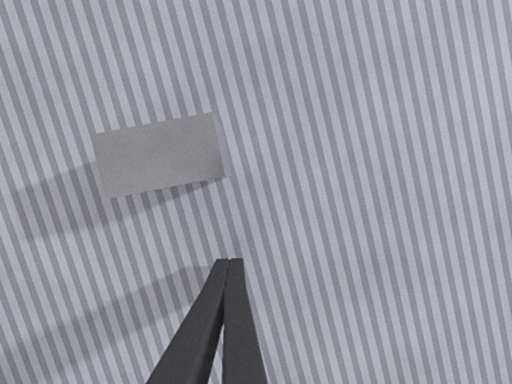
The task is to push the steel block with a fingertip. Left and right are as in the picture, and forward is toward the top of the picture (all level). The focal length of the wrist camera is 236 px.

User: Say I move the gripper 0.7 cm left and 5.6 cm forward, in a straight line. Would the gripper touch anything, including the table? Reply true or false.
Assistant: true
